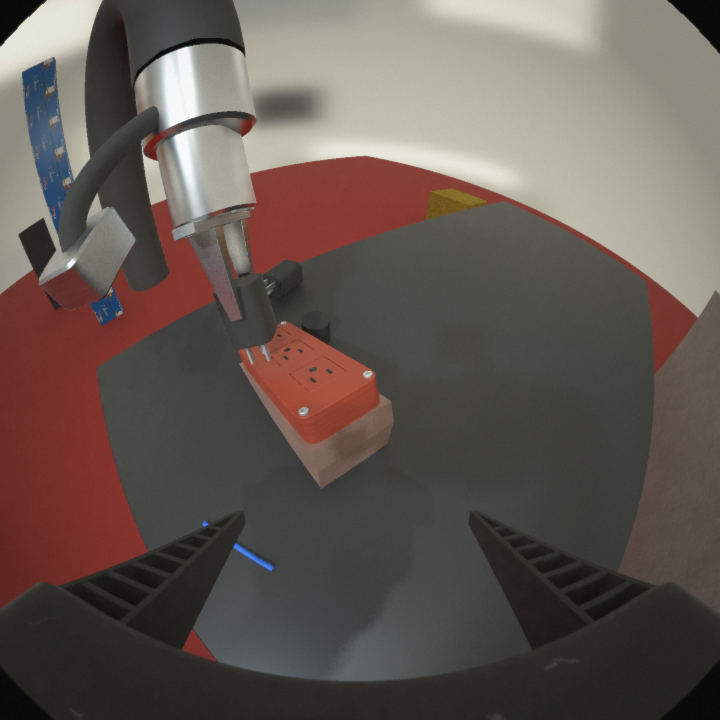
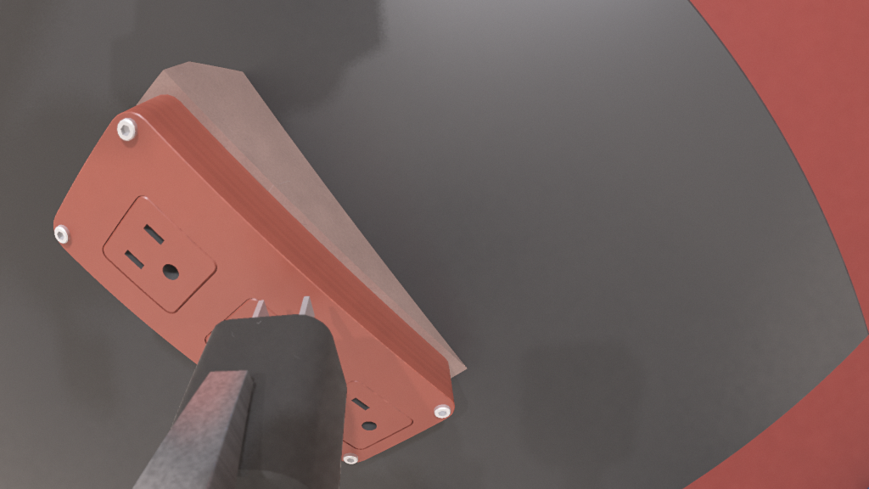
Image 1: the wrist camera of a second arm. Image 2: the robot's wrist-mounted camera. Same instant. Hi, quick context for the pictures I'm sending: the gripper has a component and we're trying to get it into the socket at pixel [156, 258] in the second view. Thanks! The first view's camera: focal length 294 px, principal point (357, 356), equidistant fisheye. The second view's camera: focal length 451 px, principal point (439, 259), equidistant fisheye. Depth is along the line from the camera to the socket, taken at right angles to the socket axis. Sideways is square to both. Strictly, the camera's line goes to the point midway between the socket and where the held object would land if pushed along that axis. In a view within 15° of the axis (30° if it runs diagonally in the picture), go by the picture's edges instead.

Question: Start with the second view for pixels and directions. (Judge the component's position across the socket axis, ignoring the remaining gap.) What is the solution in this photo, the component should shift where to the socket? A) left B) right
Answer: A
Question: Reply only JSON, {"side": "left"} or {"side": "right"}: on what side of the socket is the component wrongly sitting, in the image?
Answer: {"side": "right"}
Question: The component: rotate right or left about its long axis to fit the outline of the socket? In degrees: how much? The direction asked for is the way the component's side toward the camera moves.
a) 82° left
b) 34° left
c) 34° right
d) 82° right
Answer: b
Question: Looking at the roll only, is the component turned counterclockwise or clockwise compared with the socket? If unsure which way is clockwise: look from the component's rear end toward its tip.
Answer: Clockwise
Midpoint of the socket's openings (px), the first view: (317, 372)
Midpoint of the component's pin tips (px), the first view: (263, 356)
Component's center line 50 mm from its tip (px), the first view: (240, 293)
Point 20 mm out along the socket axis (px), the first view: (309, 346)
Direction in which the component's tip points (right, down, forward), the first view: [0.17, 0.84, 0.51]
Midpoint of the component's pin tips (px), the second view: (291, 322)
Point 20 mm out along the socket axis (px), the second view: (125, 299)
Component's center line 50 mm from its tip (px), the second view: (252, 482)
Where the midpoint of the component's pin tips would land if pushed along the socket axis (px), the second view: (297, 302)
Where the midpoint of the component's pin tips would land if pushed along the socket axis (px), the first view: (267, 367)
